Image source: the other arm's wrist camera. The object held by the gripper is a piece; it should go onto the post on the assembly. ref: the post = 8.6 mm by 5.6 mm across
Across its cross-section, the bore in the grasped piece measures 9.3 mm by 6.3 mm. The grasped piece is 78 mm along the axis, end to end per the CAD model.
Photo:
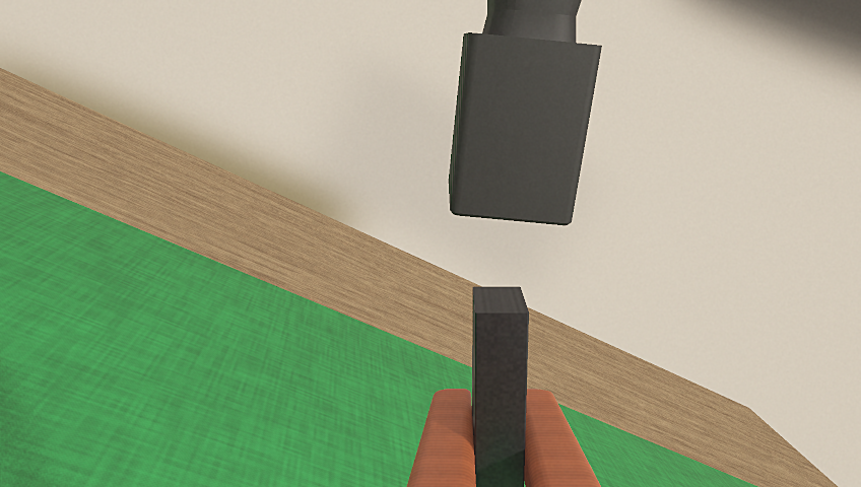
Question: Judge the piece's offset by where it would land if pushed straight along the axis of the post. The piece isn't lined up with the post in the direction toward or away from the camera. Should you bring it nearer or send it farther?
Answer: Farther

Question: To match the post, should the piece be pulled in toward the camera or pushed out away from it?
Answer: Pushed out

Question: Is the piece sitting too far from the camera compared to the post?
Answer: No

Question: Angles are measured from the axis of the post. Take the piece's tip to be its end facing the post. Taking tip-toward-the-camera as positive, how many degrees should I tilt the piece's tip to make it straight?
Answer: 3 degrees

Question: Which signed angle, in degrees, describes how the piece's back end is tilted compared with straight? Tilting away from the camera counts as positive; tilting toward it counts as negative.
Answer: -3°

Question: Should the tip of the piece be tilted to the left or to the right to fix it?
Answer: The tip should be tilted to the right.

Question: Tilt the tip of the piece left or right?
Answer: Right

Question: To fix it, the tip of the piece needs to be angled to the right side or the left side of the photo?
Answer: It needs to be angled to the right side.
